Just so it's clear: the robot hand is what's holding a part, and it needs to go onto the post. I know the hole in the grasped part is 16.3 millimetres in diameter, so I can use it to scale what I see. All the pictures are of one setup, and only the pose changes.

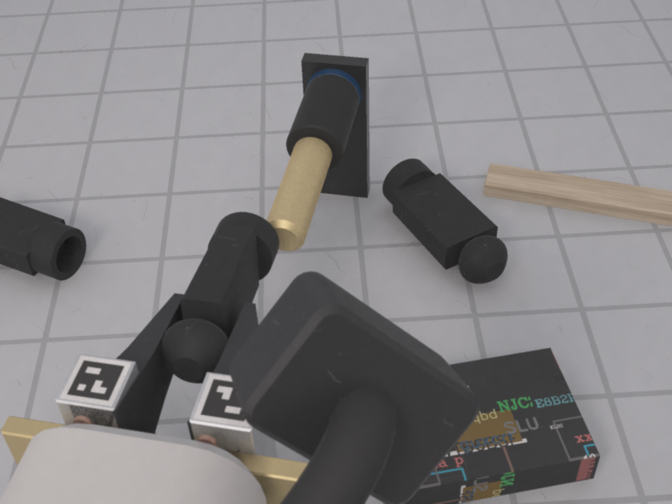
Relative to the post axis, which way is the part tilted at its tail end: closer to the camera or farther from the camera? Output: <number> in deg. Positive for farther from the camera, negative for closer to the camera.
-8
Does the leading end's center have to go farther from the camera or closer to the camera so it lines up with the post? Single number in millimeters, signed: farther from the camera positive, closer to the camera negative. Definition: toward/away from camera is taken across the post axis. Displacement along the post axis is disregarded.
-3.8
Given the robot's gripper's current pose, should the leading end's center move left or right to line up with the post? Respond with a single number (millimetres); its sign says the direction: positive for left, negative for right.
-11.5
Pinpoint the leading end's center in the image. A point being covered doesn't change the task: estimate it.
(247, 238)
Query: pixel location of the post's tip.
(282, 239)

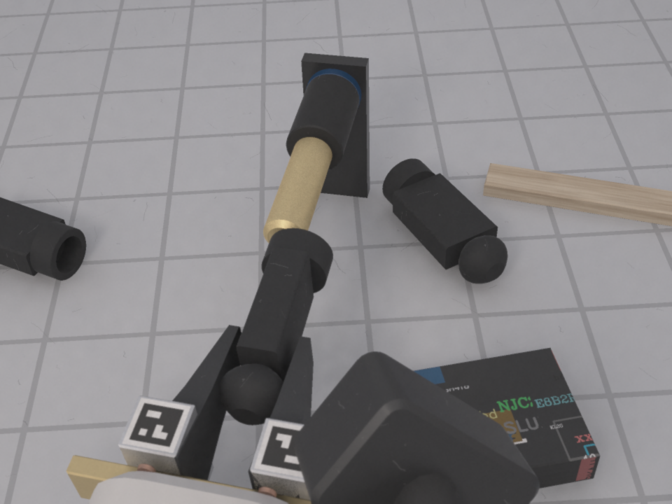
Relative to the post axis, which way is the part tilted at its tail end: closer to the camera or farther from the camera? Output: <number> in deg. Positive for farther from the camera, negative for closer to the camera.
5
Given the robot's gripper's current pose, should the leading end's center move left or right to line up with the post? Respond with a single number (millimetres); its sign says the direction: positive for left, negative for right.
7.4
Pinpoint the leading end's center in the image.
(301, 249)
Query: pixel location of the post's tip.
(282, 239)

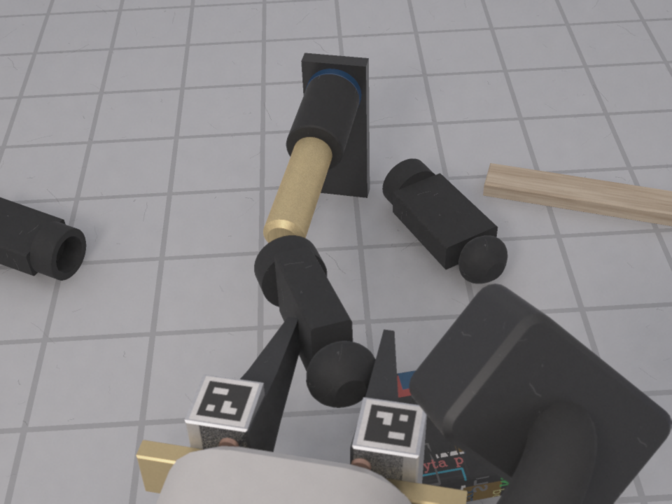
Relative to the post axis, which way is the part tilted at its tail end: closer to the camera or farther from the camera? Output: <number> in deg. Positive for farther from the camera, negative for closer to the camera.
-19
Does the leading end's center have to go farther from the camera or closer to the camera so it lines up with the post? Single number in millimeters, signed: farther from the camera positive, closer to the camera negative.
-0.7
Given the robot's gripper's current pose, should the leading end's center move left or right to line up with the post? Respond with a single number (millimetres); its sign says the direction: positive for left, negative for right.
3.8
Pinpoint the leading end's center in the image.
(286, 262)
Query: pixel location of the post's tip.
(282, 239)

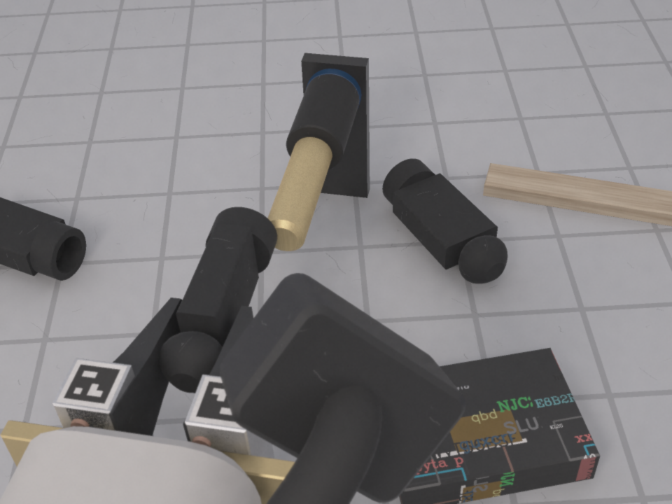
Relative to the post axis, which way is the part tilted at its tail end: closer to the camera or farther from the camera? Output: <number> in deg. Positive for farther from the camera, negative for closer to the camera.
0
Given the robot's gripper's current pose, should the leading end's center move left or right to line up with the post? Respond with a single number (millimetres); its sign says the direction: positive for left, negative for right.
-13.0
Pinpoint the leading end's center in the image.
(246, 230)
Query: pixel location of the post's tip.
(282, 239)

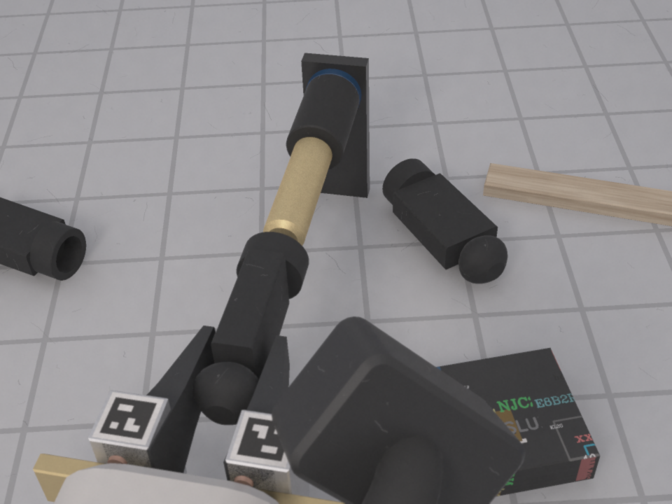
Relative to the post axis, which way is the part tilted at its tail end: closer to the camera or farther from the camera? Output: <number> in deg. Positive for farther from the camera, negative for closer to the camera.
0
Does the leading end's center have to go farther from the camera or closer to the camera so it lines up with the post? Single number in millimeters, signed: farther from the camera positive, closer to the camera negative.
0.0
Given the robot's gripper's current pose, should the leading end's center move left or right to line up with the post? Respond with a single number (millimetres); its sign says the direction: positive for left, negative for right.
0.0
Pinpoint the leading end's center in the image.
(276, 255)
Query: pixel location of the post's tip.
(282, 239)

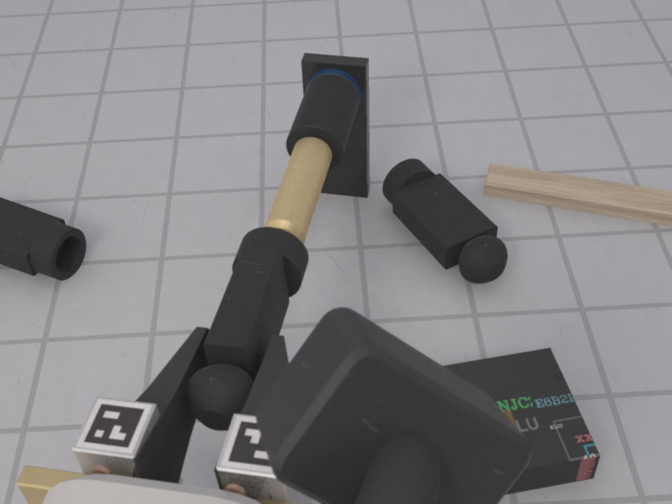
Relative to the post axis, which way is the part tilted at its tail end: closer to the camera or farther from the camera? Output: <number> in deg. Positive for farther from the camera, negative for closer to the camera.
0
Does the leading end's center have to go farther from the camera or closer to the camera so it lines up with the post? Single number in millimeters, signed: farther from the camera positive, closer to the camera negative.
11.6
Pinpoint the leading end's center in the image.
(274, 252)
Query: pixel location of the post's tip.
(282, 239)

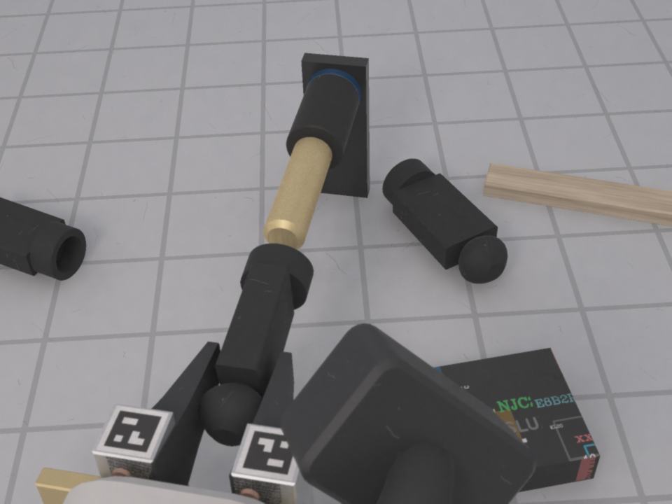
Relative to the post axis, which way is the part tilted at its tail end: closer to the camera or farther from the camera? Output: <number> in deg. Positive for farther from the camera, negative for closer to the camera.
4
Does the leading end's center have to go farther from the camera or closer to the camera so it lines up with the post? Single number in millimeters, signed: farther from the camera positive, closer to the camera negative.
0.8
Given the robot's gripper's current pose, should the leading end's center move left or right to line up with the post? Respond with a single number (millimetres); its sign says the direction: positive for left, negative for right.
2.5
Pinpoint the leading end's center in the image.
(281, 265)
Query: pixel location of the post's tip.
(282, 239)

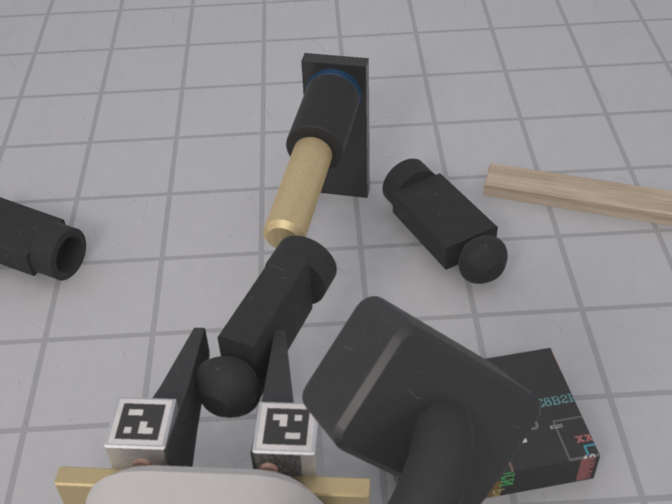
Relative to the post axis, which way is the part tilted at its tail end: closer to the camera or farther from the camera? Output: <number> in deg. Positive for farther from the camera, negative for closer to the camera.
4
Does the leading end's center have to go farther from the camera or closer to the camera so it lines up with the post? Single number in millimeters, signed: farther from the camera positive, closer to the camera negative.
-3.3
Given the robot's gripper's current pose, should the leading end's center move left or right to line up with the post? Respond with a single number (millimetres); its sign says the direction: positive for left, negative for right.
10.5
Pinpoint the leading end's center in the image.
(307, 259)
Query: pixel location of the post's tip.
(282, 239)
